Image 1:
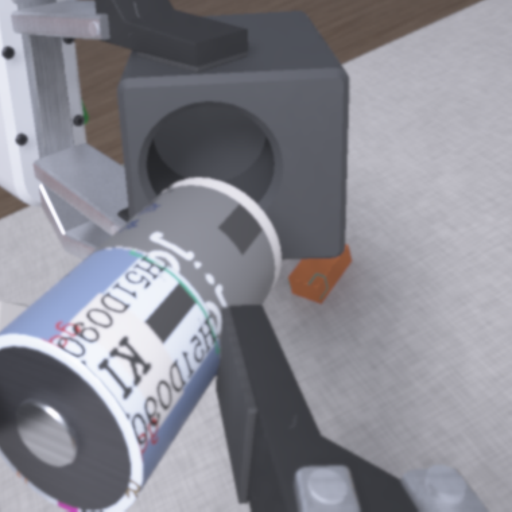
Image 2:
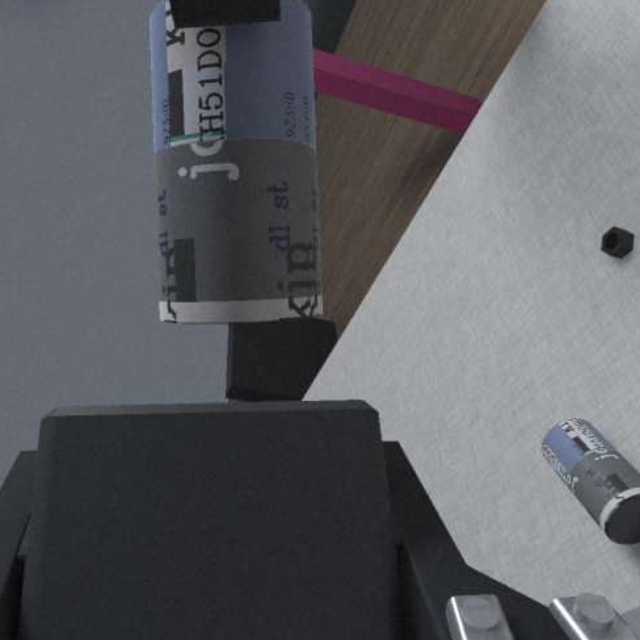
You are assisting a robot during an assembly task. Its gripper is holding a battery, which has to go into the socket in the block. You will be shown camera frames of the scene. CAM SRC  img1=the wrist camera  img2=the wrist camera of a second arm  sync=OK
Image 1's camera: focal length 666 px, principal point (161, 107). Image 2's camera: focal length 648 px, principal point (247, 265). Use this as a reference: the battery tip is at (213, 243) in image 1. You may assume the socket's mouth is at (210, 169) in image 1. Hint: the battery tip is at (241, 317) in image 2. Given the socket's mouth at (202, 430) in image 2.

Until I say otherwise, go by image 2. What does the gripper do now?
Swing the battery's back end 25° away from the camera, pivoting on its tip. Move the battery 8 mm left. Then guide it straight in.
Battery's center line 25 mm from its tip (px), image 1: (160, 302)
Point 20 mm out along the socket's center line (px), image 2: (201, 330)
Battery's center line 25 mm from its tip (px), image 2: (236, 195)
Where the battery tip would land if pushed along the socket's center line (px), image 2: (245, 429)
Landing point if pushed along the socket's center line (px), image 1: (211, 197)
